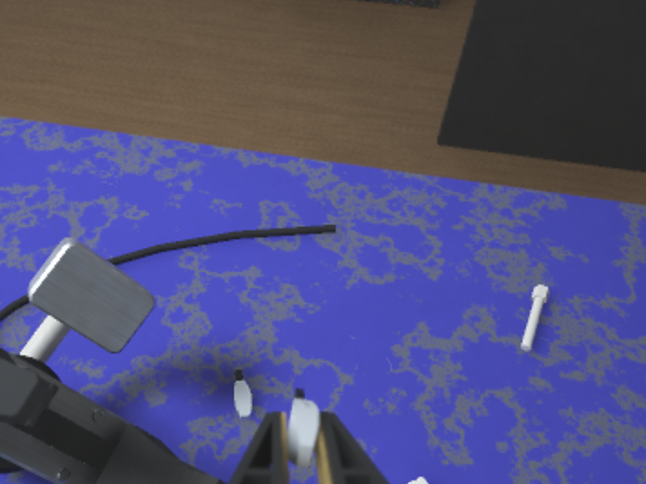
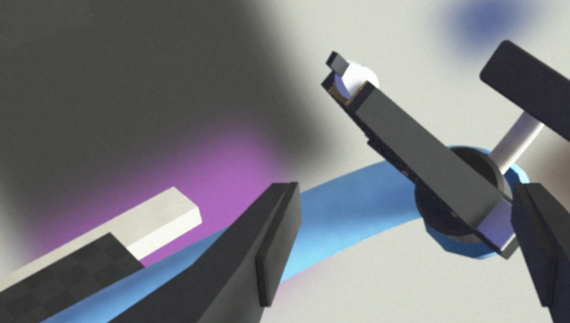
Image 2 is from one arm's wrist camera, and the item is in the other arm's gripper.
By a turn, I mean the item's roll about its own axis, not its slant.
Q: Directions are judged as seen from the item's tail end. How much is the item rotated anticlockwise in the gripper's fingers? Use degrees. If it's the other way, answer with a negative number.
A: -10
